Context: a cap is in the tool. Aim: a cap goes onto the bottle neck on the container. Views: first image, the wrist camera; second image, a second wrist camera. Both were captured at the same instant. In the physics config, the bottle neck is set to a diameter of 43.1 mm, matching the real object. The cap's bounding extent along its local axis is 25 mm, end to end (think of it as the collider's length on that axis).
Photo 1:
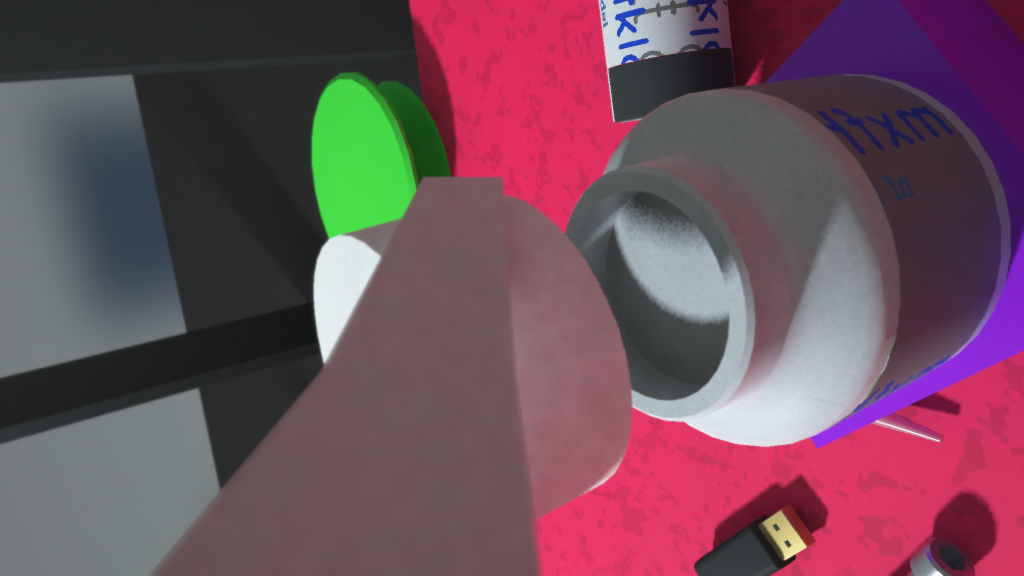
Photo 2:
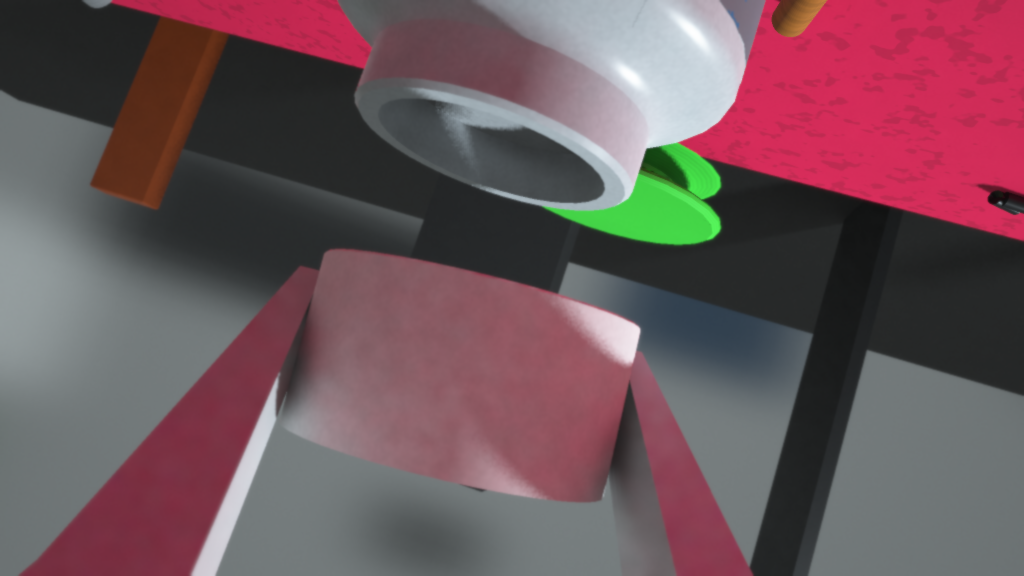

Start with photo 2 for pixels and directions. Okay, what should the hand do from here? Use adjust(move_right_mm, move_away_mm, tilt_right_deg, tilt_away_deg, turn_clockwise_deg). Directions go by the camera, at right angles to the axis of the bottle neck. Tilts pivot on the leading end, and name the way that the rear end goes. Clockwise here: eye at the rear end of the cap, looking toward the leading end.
adjust(-5.6, -5.9, -5, -2, 0)
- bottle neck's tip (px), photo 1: (642, 297)
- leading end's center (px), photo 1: (527, 343)
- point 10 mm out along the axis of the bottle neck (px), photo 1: (597, 311)
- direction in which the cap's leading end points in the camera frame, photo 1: [0.81, -0.29, 0.51]
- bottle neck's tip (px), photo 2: (491, 156)
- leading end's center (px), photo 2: (483, 293)
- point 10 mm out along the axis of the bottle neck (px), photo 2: (469, 218)
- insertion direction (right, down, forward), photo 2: [0.31, -0.94, 0.14]
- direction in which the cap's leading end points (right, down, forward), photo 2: [0.23, -0.97, 0.11]
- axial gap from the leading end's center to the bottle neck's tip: 19.1 mm
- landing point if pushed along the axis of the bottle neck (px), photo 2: (522, 178)
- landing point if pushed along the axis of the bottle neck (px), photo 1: (614, 315)
